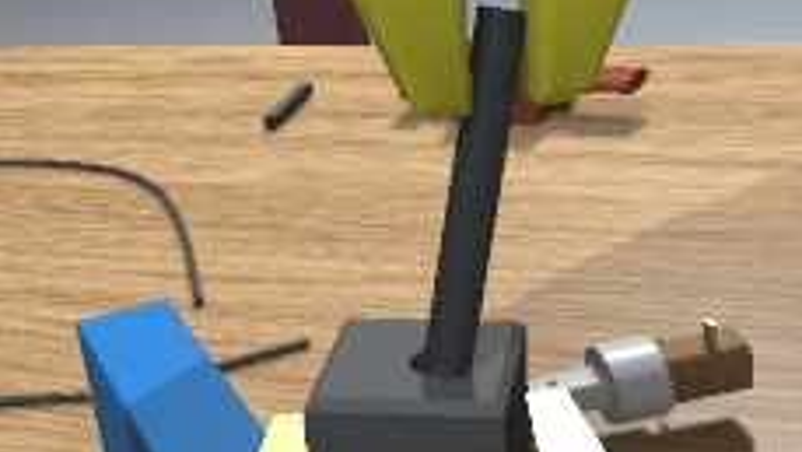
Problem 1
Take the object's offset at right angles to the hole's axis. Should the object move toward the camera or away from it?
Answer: away
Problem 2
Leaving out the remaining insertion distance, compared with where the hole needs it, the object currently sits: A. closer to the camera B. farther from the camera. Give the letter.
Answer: A
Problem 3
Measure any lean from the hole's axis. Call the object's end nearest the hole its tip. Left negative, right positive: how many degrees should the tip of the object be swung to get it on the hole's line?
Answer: 12°
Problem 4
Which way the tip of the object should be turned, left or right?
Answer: It should be turned to the right.
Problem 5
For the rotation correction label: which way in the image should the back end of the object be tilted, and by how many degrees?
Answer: Left, 12°
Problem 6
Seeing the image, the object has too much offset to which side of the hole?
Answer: The right
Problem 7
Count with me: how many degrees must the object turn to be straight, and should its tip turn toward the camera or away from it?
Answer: 15 degrees, away from the camera.
